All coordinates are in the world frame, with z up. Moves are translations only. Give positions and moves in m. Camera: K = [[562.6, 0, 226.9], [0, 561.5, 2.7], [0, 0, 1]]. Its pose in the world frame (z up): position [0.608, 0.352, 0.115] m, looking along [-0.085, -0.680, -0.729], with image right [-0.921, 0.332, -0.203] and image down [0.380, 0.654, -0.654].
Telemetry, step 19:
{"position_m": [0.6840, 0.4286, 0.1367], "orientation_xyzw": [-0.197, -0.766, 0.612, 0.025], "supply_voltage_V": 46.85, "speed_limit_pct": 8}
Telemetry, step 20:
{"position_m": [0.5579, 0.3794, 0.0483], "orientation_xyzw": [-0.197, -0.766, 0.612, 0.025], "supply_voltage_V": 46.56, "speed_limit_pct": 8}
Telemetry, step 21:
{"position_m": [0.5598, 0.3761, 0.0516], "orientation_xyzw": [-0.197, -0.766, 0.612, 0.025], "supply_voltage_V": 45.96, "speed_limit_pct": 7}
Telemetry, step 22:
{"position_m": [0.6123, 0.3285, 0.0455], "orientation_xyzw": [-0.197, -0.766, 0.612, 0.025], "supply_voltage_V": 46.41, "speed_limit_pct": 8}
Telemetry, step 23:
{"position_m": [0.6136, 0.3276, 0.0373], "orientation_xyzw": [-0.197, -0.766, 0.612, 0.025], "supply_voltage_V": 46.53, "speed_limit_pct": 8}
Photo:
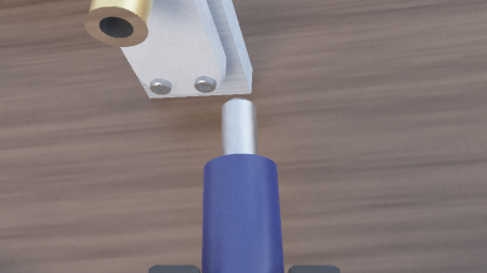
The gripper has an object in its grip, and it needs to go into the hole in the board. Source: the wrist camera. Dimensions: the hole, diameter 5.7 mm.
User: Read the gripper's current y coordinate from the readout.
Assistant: 0.3276 m
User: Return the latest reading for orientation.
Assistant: [-0.197, -0.766, 0.612, 0.025]
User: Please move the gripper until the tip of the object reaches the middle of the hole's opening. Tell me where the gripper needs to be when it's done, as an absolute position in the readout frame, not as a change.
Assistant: [0.6273, 0.3113, 0.0475]
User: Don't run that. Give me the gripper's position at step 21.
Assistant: [0.5598, 0.3761, 0.0516]
